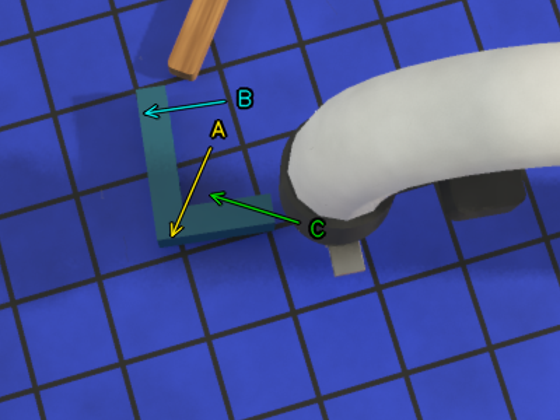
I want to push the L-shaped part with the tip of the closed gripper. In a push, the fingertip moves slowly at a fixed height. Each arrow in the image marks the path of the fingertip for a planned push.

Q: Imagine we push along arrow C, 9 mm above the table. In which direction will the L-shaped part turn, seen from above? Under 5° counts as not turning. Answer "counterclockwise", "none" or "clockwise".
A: none
